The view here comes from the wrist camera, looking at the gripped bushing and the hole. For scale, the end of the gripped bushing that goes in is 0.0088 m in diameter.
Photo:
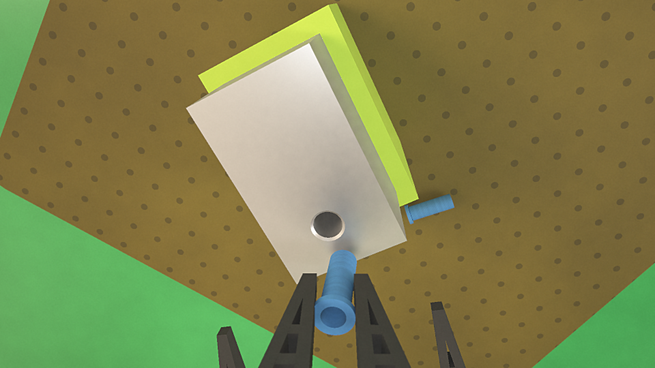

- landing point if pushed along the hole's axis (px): x=343, y=254
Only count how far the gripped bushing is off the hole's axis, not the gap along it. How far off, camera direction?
10 mm too far from the camera.
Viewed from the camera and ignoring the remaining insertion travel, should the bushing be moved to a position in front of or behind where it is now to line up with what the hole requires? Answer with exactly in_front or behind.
in_front
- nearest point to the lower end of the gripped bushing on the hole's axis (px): x=326, y=232
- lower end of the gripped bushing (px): x=343, y=261
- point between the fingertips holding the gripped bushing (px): x=335, y=280
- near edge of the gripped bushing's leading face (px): x=344, y=249
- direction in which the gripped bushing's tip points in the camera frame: [0.12, -0.37, 0.92]
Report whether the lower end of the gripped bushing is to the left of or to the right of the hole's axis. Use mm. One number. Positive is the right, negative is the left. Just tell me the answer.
6
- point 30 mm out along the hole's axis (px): x=321, y=281
